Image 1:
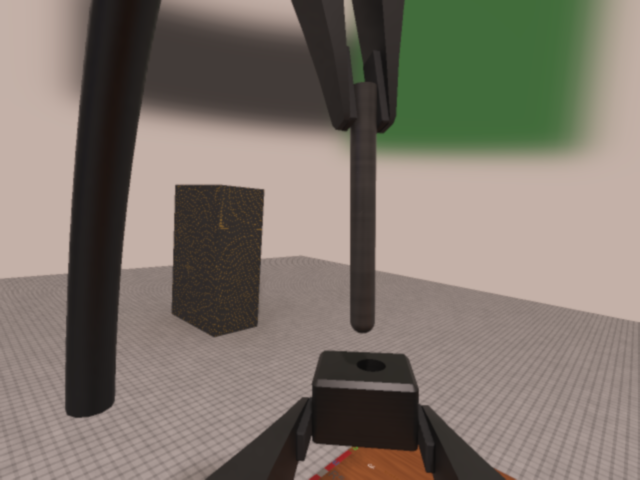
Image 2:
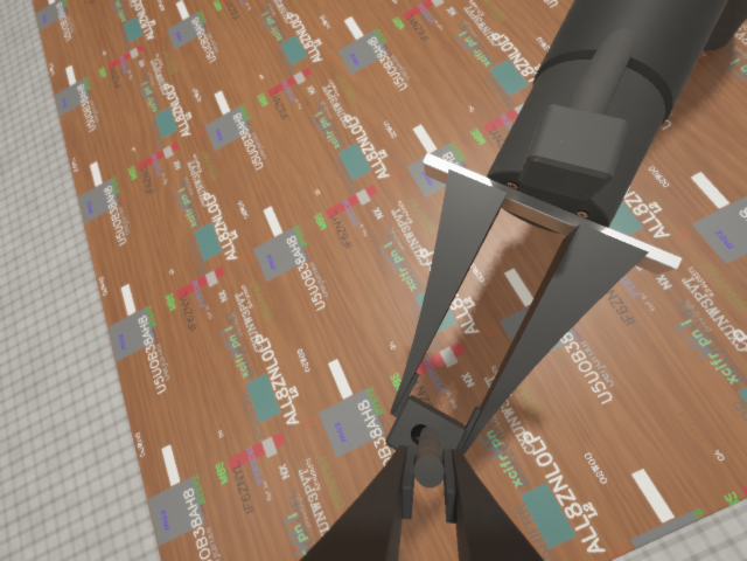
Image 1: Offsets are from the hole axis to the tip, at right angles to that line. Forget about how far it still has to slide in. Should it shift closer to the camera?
No
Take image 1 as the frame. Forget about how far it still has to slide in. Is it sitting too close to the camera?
Yes
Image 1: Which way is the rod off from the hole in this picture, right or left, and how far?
Left, 2.7 mm
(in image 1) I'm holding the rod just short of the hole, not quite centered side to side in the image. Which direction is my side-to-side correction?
Rightward.
